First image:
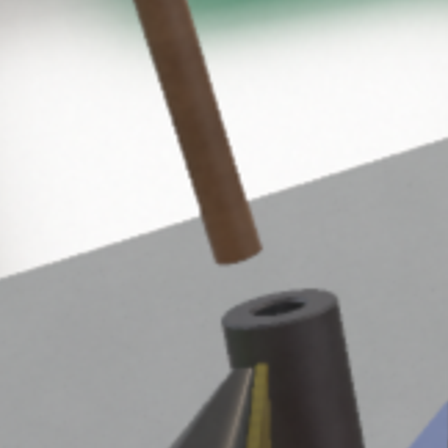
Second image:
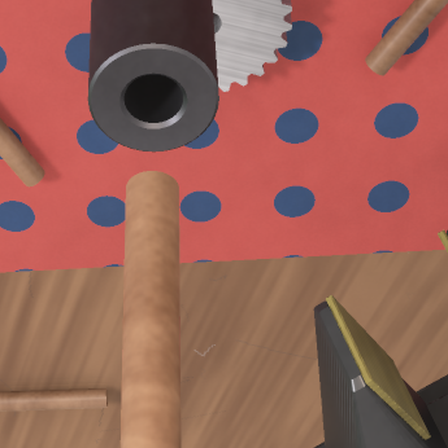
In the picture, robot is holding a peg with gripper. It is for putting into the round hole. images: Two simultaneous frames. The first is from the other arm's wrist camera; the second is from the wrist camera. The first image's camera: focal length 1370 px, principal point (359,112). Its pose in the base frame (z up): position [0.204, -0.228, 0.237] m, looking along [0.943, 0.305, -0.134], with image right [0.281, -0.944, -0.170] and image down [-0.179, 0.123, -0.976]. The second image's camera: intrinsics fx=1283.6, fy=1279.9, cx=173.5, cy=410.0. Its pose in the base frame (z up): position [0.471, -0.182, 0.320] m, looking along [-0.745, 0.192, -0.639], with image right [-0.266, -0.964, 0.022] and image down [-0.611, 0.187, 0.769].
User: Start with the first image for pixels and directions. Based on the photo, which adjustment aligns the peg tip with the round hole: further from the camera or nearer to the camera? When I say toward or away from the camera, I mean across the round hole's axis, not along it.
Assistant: Further
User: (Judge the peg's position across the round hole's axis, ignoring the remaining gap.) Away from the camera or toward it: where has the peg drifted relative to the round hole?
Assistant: Toward it
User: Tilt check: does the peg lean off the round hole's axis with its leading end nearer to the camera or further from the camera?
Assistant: Further
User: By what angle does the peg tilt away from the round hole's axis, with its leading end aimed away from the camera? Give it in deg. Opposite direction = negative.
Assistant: +6
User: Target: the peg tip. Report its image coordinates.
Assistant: (238,254)
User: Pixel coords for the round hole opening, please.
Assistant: (279,306)
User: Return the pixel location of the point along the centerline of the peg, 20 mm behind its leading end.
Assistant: (196,116)
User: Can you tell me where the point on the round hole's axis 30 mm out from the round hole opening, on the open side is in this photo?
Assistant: (240,97)
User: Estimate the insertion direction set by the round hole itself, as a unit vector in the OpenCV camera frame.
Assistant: [0.17, 0.98, 0.13]
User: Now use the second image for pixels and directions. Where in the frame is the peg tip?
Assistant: (152,188)
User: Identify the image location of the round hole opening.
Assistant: (153,101)
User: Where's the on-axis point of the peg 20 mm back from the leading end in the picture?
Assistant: (151,319)
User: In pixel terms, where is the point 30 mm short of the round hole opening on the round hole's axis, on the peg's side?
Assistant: (156,267)
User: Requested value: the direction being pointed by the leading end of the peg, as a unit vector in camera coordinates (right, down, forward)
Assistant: [0.00, -0.85, 0.52]
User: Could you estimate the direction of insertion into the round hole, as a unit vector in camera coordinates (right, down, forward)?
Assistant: [-0.02, -0.77, 0.64]
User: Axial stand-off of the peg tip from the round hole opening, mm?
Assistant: 9.4 mm
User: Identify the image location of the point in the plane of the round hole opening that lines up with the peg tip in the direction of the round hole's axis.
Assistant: (151,141)
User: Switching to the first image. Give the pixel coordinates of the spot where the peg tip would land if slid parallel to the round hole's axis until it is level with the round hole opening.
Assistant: (251,321)
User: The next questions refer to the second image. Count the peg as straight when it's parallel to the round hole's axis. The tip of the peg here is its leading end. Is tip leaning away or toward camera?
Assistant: toward
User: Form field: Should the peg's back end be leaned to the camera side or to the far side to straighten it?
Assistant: The back end should be leaned 8° to the camera side.
